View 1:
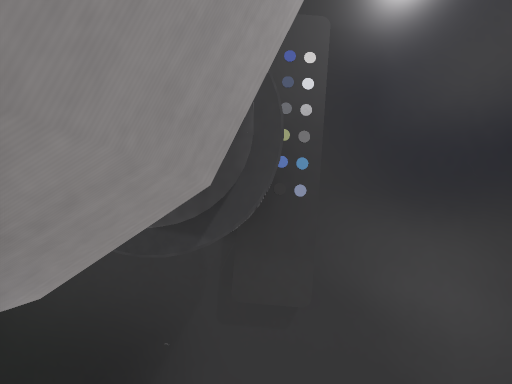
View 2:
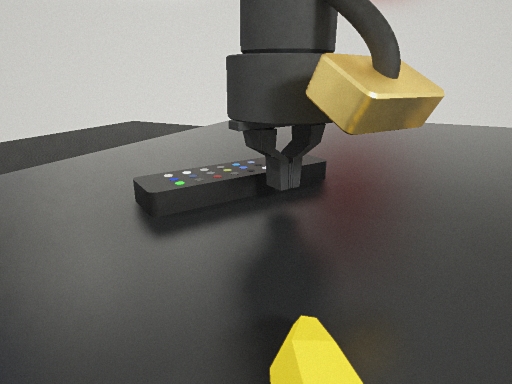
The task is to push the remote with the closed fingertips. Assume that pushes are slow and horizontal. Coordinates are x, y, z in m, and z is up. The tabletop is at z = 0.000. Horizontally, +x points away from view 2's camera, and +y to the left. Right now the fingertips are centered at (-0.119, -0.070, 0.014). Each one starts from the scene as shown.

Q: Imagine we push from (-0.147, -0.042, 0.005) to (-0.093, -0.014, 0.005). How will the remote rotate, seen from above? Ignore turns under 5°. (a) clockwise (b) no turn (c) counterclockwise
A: a

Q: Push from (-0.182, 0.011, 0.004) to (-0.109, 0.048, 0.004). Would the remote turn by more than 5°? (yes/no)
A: yes

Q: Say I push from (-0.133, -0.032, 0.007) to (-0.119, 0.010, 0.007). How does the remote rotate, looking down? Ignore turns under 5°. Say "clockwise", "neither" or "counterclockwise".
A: clockwise

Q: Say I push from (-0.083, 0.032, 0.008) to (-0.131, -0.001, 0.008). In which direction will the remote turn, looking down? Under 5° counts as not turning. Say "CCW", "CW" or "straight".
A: CCW

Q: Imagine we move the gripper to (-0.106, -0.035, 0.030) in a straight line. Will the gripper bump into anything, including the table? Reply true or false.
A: false

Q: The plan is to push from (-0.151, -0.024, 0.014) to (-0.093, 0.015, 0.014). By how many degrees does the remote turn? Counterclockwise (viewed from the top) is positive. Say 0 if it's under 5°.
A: -31

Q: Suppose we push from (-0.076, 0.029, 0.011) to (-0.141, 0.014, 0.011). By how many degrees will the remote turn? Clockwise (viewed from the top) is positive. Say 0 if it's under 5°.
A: -27

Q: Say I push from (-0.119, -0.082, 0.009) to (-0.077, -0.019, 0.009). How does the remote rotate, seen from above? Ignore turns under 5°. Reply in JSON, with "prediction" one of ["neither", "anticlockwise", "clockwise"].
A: {"prediction": "neither"}

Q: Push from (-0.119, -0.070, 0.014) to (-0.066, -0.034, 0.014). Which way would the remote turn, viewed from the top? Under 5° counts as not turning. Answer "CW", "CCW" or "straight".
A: CCW

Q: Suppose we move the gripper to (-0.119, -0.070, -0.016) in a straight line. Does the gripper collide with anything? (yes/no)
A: yes

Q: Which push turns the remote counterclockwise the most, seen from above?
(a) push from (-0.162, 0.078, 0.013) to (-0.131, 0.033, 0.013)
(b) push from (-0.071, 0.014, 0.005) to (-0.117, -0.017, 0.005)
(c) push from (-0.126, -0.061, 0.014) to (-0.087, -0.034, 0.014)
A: (b)

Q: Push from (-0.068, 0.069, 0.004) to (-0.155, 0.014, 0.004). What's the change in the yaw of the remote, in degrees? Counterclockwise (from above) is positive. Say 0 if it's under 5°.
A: 31

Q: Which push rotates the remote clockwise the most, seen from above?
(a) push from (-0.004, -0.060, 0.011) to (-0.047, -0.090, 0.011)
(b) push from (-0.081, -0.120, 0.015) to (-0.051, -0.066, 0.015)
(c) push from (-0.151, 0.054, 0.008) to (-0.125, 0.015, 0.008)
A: (a)

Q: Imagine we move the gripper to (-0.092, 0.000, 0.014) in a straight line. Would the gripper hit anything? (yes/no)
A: yes
